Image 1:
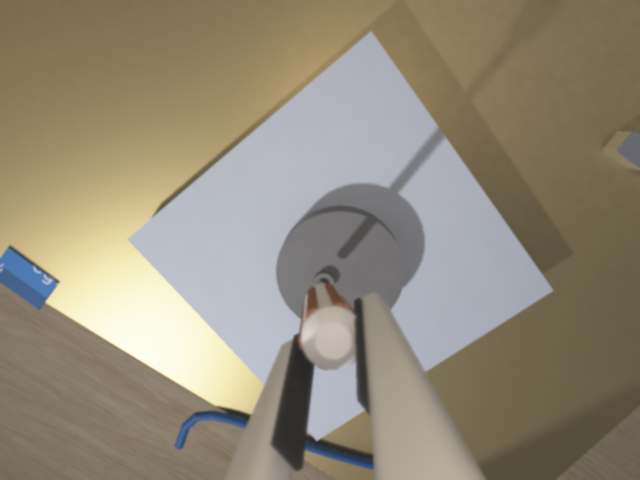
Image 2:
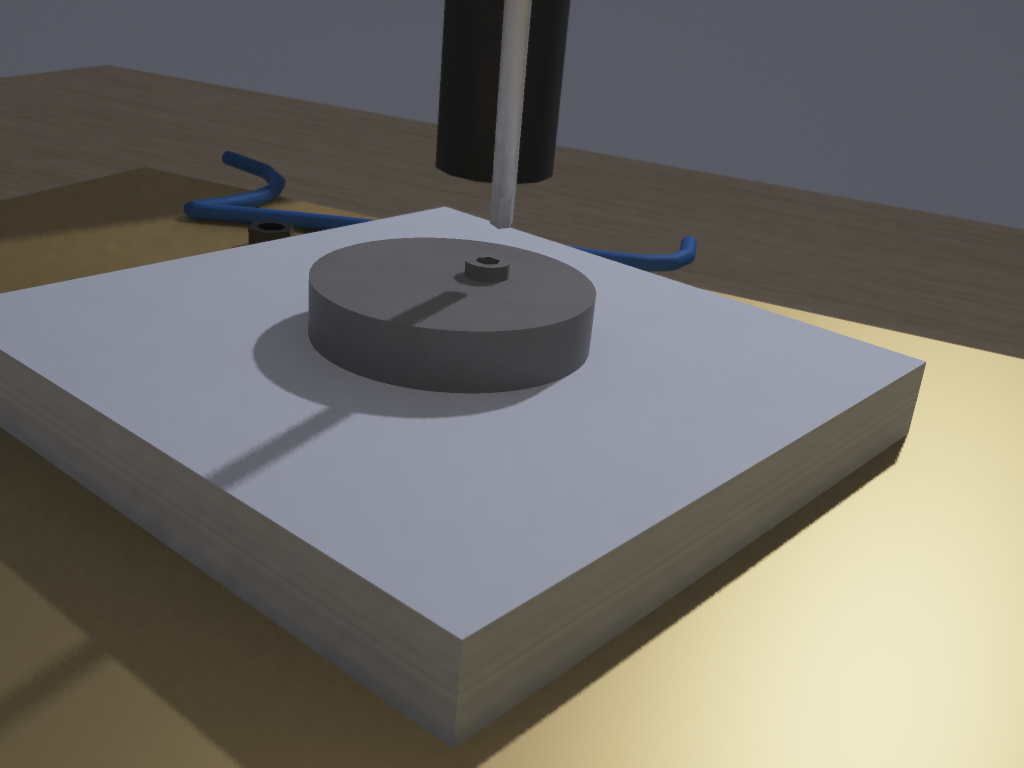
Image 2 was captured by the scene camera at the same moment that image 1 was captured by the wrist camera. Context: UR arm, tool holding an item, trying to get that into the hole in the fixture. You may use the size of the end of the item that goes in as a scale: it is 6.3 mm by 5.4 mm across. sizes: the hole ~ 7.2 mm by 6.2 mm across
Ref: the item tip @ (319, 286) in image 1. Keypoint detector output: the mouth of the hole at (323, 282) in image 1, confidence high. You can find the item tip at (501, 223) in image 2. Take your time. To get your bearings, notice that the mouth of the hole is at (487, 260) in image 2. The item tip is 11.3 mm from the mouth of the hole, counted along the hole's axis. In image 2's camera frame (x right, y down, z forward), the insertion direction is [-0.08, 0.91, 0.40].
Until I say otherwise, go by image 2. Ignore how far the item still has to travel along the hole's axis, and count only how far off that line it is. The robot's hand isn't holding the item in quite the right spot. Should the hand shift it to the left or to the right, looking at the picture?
It should shift it to the left.
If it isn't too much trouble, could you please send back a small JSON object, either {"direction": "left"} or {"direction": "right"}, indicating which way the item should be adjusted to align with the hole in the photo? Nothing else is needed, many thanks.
{"direction": "left"}
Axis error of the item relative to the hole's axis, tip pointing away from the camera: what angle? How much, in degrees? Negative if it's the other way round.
19
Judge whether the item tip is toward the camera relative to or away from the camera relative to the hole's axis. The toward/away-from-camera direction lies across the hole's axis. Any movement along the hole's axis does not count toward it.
toward
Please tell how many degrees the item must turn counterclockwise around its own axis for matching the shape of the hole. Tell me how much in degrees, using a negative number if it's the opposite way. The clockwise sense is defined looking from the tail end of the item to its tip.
3
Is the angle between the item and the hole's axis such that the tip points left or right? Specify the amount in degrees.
0 degrees
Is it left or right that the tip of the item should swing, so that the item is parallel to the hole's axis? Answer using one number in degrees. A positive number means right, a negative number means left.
0
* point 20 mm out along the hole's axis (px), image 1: (322, 297)
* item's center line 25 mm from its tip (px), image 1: (320, 290)
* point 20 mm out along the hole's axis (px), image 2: (493, 188)
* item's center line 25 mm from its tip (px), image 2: (507, 140)
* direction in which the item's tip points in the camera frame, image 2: [-0.07, 0.73, 0.68]
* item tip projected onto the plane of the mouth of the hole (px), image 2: (497, 264)
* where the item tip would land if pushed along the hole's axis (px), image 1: (319, 278)
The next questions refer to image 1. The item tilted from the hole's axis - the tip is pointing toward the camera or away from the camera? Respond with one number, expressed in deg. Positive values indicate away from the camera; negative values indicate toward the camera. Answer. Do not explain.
19
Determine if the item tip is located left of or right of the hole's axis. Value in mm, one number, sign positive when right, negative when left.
-3
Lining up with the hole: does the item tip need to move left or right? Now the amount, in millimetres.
right, 3 mm
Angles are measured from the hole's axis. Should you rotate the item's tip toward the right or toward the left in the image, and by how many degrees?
Toward the right, 2°
